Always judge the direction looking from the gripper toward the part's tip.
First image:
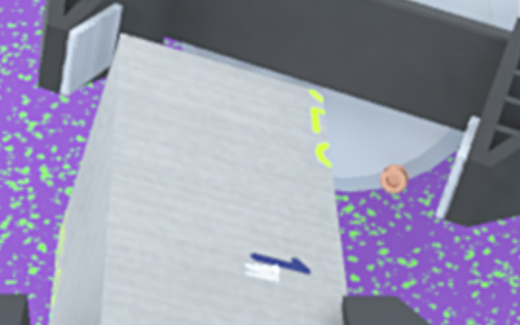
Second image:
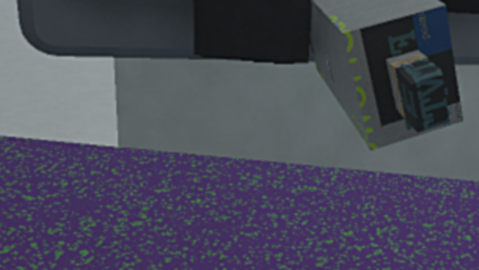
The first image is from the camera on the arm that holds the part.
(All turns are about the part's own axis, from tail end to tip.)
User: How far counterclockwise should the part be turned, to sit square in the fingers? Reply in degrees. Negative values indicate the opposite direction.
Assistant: 18
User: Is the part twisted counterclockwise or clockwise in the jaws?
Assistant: clockwise
